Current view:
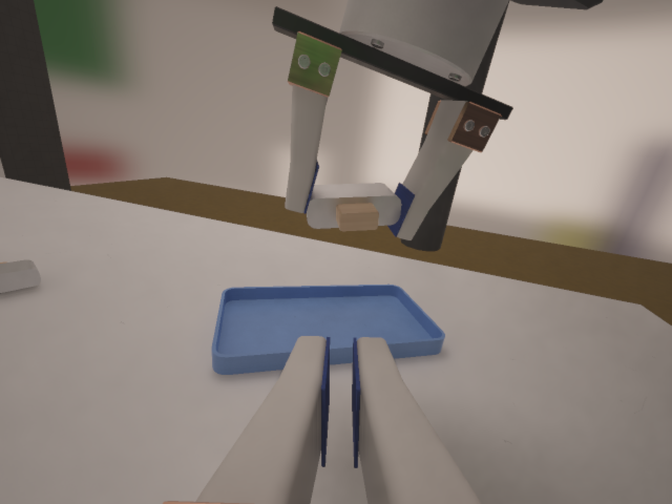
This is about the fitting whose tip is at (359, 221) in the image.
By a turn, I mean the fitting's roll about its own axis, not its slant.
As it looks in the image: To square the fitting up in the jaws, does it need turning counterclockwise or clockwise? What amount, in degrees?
17.9° clockwise
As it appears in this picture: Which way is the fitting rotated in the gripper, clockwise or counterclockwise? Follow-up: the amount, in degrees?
17.9° counterclockwise
